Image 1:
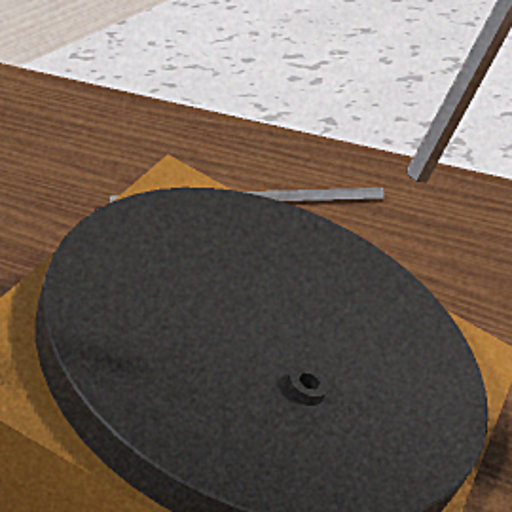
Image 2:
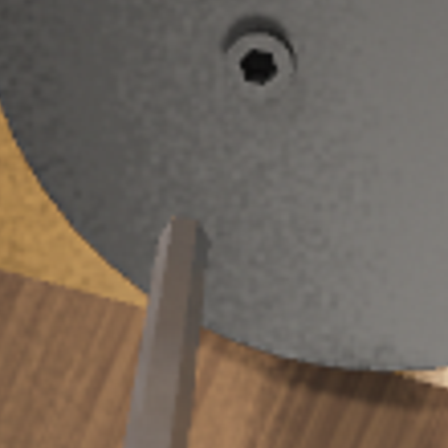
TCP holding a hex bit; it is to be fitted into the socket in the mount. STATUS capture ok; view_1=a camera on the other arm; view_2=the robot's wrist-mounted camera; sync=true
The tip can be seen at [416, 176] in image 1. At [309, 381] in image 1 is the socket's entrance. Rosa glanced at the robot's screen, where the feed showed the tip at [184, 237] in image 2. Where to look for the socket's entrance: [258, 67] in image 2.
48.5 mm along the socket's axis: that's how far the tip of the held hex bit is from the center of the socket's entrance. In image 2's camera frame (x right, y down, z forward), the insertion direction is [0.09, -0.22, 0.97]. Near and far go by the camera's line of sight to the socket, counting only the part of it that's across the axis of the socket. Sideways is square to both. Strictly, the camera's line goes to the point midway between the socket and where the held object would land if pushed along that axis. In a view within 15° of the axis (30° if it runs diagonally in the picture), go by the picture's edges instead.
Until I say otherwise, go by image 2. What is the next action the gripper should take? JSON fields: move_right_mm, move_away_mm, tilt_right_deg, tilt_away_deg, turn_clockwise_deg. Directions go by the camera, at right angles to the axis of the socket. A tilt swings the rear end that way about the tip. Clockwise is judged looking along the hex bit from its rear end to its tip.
{"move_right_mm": 0.0, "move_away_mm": -0.1, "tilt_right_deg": -7, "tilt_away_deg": 1, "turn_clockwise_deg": 11}
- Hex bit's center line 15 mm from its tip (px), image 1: [459, 97]
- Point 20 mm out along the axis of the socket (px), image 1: [349, 303]
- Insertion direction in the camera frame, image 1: [-0.35, 0.74, 0.58]
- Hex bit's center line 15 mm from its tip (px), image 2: [172, 323]
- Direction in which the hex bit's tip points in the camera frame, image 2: [-0.03, -0.26, 0.97]
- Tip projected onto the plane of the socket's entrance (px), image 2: [258, 68]
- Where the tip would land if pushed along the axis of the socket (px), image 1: [310, 381]
